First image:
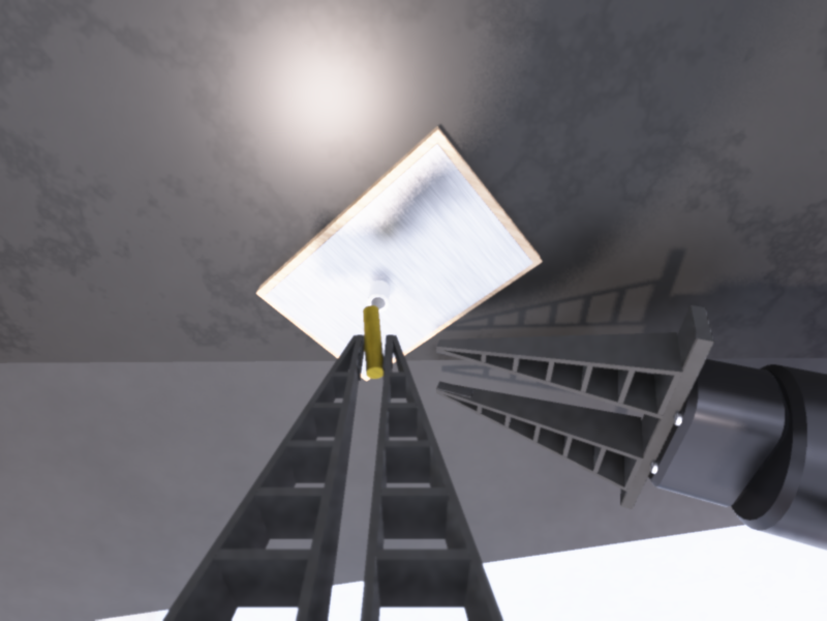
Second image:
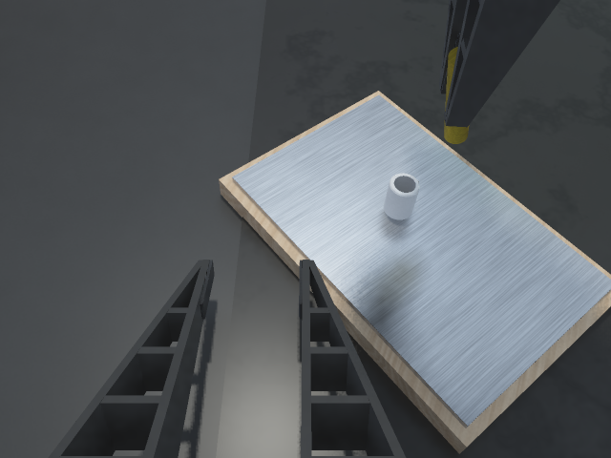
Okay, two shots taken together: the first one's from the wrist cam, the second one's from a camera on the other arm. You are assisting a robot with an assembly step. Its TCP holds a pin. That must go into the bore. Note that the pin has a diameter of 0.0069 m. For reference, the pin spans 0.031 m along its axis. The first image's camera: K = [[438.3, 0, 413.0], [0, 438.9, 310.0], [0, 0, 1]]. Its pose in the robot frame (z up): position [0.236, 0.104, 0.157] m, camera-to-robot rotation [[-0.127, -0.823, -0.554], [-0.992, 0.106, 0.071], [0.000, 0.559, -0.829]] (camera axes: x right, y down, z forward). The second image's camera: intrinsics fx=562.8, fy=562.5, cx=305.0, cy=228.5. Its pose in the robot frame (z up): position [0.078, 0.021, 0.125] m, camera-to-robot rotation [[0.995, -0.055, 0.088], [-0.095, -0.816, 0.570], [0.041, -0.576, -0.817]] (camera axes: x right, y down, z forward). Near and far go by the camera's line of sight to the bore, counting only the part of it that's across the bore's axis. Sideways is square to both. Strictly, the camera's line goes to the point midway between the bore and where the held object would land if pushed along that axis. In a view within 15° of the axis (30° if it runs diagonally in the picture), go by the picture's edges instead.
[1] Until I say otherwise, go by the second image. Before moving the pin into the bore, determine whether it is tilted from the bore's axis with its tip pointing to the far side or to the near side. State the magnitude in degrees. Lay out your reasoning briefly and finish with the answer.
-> Tip at (455, 134)
10 mm back along its center line: (457, 112)
If it were straight, that would be at (465, 109)
The difference has a component of 4.3 px to the near side
At about 2.4 px/mm, that's 4.3 / 2.4 = 1.8 mm
Its rear end leans asin(1.8 / 10) = 10° that way, so its tip points to the far side
Answer: 10° to the far side
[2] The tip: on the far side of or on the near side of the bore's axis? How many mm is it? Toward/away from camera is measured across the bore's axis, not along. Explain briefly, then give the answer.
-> The second image: tip at (455, 134), bore at (404, 184)
The first image: tip at (370, 311), bore at (378, 303)
Let g be the gap along the axis, d the offset away from the second image's camera, and s the offset to the right in the second image
s ≈ 10.1 mm
In the second image it looks 17.8 mm out along the axis: 0.66 g + 0.75 d - 0.03 s = 17.8
In the first image it looks -2.5 mm across the axis (right is positive): -0.98 d + 0.17 s = -2.5
Solving: g = 22.5 mm, d = 4.3 mm
Answer: 4.3 mm to the far side
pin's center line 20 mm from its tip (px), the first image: (373, 348)
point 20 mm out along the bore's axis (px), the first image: (375, 328)
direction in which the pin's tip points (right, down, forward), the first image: [-0.12, -0.72, 0.69]
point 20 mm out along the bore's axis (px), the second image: (417, 141)
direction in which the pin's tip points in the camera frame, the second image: [0.18, 0.47, 0.86]
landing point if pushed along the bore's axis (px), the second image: (438, 183)
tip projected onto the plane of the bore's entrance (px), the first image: (374, 283)
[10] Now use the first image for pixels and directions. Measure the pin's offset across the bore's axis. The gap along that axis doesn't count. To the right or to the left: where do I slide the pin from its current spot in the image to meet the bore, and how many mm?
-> To the right, 2.7 mm
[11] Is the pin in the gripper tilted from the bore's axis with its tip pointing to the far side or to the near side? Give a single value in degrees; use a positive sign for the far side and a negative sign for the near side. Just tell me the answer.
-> -11
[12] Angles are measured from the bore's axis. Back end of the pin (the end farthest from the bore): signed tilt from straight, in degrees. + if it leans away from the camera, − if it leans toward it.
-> 11°
